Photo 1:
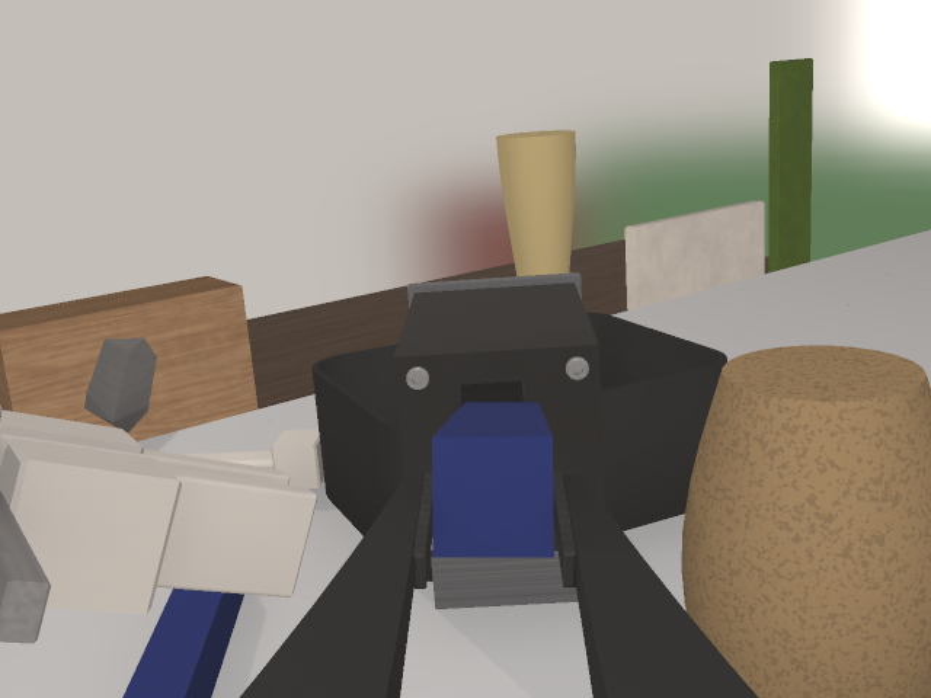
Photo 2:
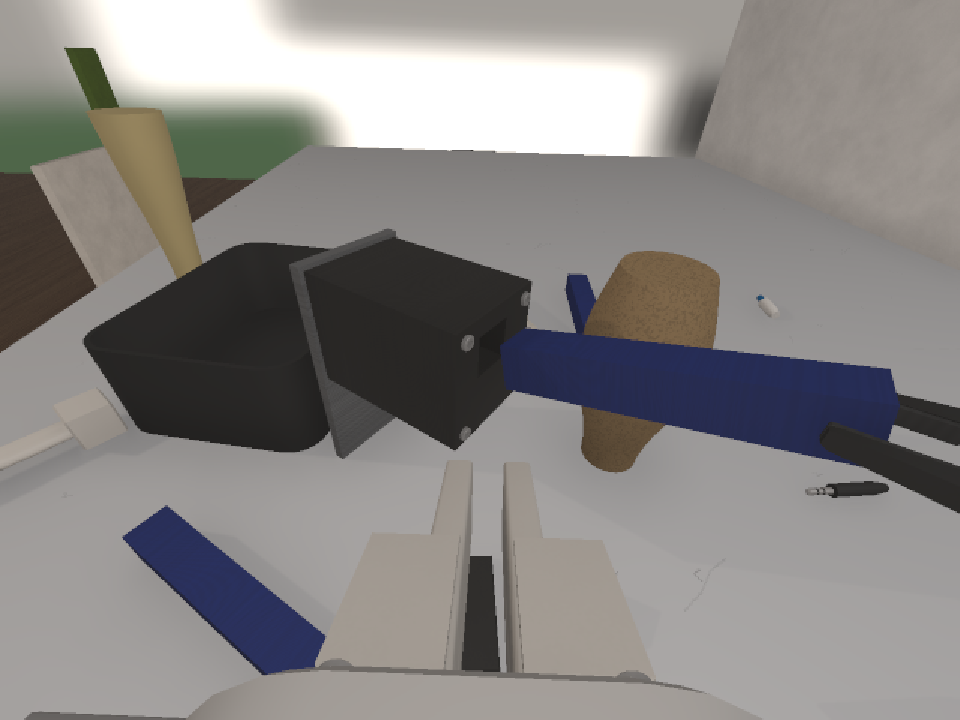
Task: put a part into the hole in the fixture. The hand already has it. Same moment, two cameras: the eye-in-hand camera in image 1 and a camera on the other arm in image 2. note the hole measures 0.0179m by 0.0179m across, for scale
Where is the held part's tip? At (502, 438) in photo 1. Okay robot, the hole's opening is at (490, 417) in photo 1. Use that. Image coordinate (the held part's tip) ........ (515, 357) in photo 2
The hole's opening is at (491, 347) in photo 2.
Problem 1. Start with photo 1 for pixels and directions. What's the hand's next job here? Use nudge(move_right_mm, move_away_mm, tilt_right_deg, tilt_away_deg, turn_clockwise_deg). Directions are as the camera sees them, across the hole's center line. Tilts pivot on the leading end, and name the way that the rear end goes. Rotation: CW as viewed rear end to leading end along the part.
nudge(-2.7, -2.3, 1, 15, -3)

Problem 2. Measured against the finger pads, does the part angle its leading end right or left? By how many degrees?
Right, 1°
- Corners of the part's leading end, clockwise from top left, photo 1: (465, 402), (538, 401), (538, 474), (465, 475)
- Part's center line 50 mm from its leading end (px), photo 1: (498, 460)
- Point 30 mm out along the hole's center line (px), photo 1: (490, 462)
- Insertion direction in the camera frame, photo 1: [0.02, -0.26, 0.96]
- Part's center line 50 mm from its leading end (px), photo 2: (655, 380)
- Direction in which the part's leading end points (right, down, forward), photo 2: [-0.80, -0.14, 0.58]
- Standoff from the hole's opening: 9 mm
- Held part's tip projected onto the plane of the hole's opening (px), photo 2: (495, 349)
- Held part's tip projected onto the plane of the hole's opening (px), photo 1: (501, 426)

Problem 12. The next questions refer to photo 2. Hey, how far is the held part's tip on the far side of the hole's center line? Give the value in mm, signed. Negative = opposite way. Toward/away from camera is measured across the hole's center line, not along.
+4

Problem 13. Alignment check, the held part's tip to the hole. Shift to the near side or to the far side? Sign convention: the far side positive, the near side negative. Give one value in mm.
-4
